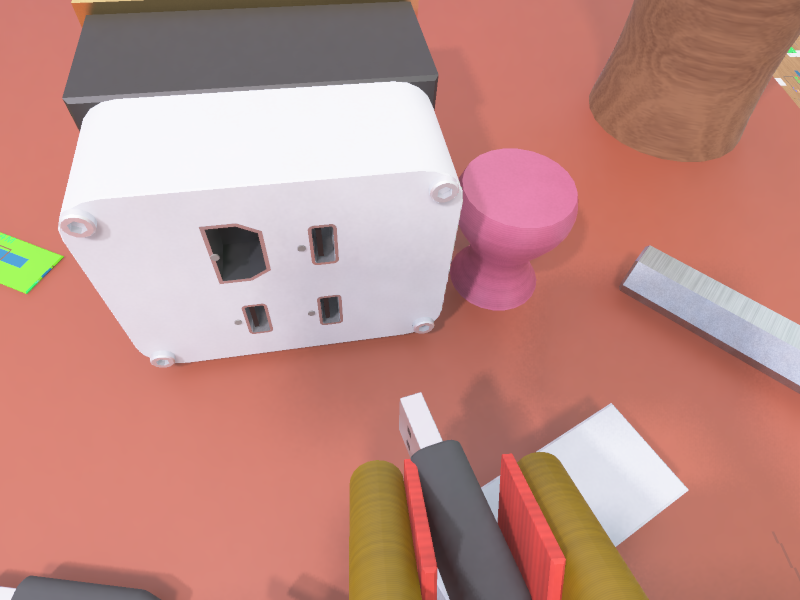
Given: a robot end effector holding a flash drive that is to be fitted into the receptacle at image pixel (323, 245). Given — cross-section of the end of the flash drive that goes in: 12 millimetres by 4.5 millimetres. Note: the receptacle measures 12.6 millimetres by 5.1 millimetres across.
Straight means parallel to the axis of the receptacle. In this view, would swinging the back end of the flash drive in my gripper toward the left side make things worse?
No
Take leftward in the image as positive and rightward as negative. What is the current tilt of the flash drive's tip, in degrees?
9.7°
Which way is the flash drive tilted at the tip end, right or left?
Left
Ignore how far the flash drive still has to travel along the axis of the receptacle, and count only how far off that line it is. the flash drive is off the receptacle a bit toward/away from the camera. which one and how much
away, 3 mm
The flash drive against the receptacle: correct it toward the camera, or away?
toward the camera
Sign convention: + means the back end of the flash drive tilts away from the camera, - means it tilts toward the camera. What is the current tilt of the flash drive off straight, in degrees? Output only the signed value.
-5.3
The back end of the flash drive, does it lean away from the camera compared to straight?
No
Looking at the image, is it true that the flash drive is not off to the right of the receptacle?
No
